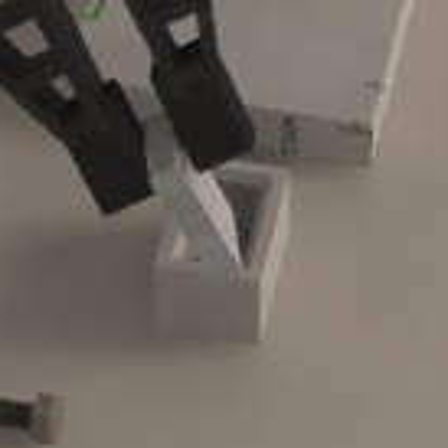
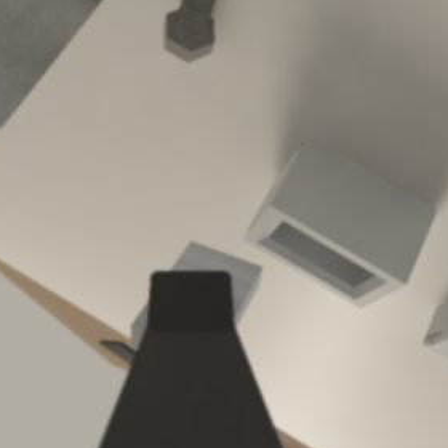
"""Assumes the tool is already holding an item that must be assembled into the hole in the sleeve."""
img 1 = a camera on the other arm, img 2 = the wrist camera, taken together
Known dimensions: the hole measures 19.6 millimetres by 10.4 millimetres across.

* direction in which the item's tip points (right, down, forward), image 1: [0.35, 0.54, 0.76]
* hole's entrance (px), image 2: (318, 260)
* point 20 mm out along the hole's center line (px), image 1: (221, 127)

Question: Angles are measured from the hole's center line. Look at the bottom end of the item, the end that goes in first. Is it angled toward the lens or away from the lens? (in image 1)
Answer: toward

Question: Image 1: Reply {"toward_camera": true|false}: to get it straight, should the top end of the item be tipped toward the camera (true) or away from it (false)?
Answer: {"toward_camera": true}
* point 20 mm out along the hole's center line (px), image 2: (272, 354)
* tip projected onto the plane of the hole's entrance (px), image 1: (225, 281)
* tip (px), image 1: (224, 247)

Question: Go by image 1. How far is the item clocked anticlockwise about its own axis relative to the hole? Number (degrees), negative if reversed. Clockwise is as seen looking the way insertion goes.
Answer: 18.5

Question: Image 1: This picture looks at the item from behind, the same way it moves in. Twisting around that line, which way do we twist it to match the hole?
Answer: Clockwise.
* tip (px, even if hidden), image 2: (225, 261)
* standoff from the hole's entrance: 8 mm
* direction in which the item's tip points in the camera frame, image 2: [0.42, -0.59, 0.69]
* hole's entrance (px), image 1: (223, 215)
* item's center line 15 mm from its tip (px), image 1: (185, 183)

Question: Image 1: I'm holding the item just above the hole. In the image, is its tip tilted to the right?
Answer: Yes

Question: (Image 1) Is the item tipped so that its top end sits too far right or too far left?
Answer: left
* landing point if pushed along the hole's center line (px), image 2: (245, 227)

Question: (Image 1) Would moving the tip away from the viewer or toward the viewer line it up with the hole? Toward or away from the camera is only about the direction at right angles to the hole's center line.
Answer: away
